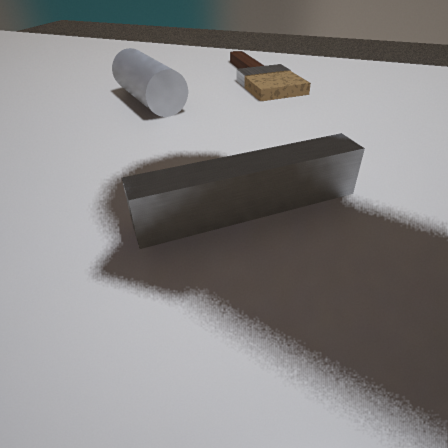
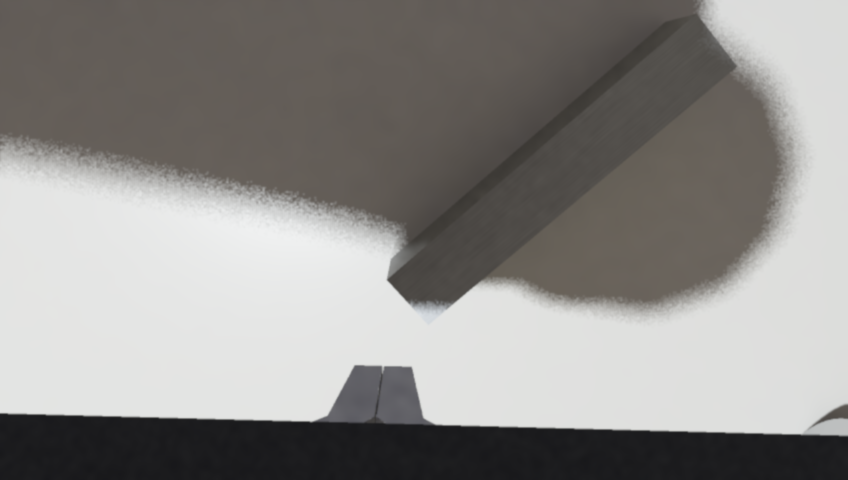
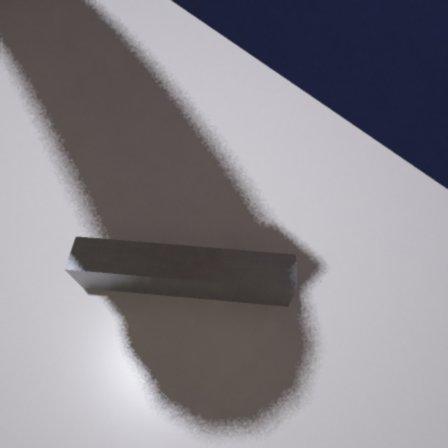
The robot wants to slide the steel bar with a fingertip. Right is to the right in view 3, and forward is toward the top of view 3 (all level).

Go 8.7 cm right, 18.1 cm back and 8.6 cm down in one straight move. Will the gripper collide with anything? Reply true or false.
false
